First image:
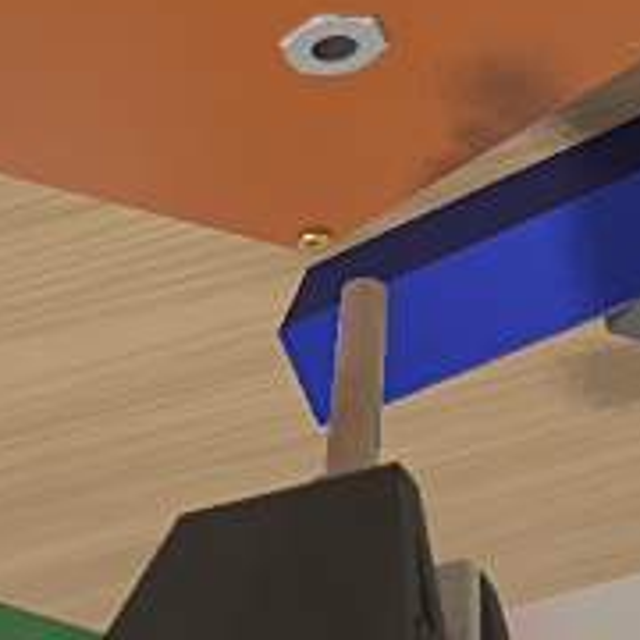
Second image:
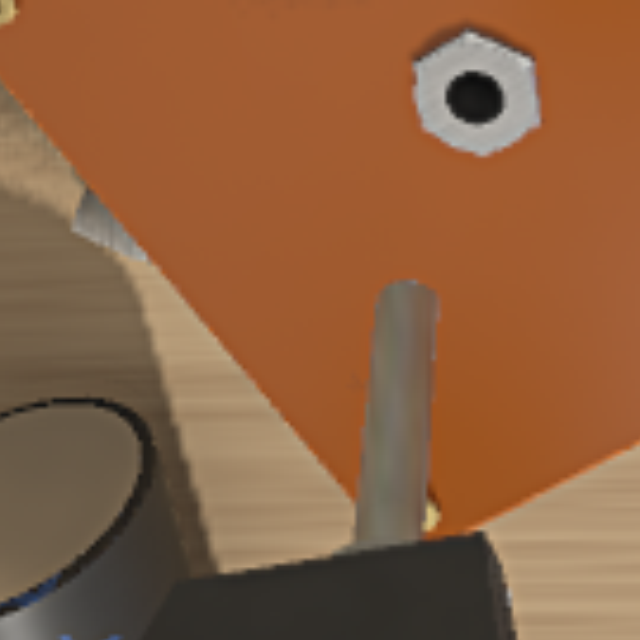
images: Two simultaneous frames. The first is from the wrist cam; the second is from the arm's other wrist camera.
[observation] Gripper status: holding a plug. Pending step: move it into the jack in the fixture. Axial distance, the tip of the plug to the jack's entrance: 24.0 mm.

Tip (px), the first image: [365, 287]
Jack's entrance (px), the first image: [334, 48]
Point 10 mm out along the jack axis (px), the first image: [344, 139]
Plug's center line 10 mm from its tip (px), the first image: [357, 396]
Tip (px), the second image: [407, 293]
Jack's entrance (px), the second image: [475, 97]
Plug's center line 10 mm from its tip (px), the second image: [396, 439]
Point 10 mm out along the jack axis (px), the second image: [453, 171]
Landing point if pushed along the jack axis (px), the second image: [469, 94]
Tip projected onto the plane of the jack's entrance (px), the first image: [339, 48]
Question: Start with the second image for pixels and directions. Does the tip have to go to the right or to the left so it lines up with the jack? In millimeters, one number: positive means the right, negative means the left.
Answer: +0.5
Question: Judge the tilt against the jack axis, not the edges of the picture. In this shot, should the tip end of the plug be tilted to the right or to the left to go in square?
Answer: It should be tilted to the right.
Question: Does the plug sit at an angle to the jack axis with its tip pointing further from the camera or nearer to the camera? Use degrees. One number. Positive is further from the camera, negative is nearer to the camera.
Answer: -14
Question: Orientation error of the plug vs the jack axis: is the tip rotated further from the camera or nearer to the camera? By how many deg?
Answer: 14° nearer
